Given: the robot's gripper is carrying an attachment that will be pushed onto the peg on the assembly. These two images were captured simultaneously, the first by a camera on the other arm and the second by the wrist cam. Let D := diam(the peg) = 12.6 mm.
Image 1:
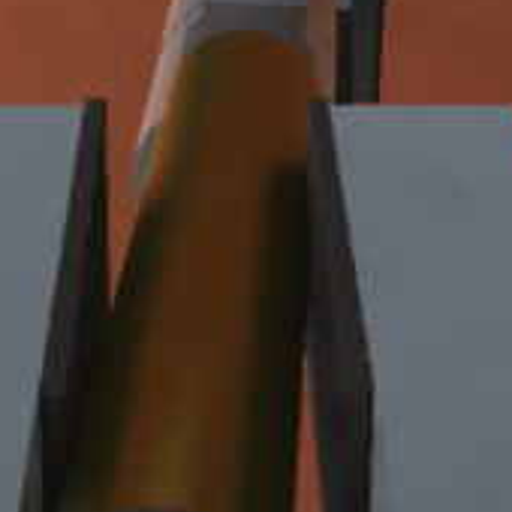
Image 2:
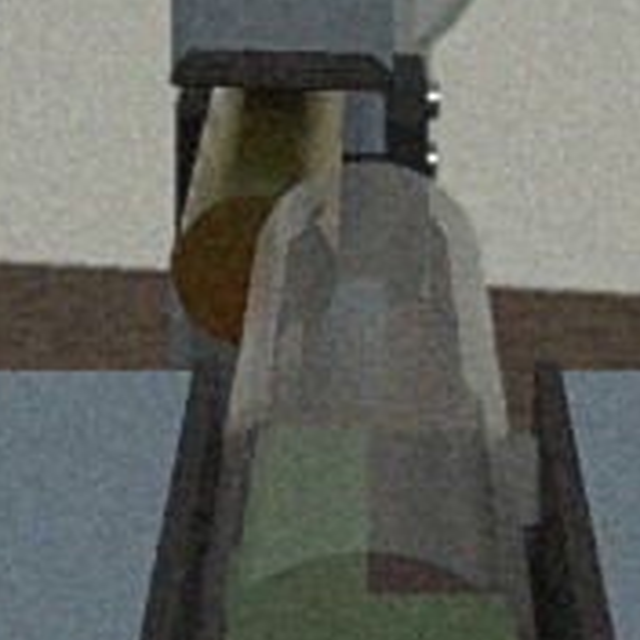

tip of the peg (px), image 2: (254, 272)
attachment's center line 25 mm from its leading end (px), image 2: (367, 403)
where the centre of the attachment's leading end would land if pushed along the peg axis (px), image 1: (230, 196)
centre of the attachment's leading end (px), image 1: (231, 186)
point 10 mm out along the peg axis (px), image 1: (251, 57)
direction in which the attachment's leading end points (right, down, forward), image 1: [-0.07, 0.32, -0.94]
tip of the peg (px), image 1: (244, 101)
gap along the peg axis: 2 mm
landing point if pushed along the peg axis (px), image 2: (369, 261)
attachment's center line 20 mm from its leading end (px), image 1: (243, 96)
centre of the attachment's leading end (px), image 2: (368, 270)
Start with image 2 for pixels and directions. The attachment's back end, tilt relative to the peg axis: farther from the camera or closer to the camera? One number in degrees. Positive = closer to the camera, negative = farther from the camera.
1
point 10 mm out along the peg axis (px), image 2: (247, 322)
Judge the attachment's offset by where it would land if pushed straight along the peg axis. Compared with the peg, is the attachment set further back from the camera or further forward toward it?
Further forward
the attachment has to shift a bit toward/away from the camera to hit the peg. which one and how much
away, 2 mm
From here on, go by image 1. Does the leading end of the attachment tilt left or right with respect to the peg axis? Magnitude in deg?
1° right
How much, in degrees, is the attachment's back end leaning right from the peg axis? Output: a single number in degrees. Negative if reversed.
-1
